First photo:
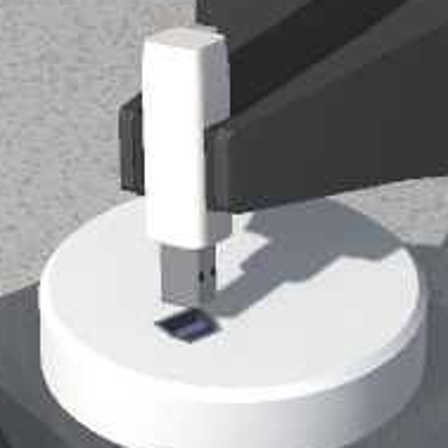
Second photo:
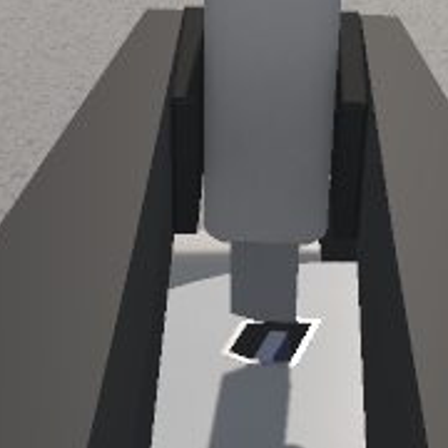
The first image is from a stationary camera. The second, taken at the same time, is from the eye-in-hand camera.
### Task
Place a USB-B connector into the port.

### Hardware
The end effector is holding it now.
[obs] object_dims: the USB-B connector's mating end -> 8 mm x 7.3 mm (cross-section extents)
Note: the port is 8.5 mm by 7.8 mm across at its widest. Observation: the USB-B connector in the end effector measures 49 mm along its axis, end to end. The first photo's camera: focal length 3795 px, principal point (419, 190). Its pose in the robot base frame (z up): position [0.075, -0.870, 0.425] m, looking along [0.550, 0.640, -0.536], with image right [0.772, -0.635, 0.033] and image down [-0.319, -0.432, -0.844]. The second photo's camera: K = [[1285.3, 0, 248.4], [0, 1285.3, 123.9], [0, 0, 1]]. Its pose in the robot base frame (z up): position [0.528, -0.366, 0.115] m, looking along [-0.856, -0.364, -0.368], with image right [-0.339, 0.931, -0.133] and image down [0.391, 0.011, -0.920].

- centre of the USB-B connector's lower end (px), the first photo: (191, 299)
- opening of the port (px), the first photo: (190, 325)
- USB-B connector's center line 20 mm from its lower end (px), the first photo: (188, 195)
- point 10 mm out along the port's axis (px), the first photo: (190, 279)
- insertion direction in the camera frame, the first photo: [-0.03, 0.84, 0.54]
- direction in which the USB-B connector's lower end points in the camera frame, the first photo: [0.00, 0.95, 0.33]
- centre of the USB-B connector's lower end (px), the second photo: (263, 299)
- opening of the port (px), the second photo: (269, 340)
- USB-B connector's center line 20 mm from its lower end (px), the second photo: (267, 151)
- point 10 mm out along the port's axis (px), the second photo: (258, 263)
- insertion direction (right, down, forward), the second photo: [0.13, 0.92, 0.37]
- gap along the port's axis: 5.5 mm
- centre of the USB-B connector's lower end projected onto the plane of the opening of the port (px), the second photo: (269, 340)
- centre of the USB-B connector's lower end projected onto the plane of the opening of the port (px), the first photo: (191, 325)
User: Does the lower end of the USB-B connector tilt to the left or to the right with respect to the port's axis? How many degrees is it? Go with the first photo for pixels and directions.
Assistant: 1° right
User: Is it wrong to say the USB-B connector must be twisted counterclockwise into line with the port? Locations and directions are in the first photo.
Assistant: Yes
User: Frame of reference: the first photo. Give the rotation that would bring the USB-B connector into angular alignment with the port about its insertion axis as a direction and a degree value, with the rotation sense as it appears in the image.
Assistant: clockwise 18 deg
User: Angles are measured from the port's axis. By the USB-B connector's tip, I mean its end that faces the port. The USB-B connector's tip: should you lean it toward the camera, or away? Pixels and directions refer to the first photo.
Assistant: away
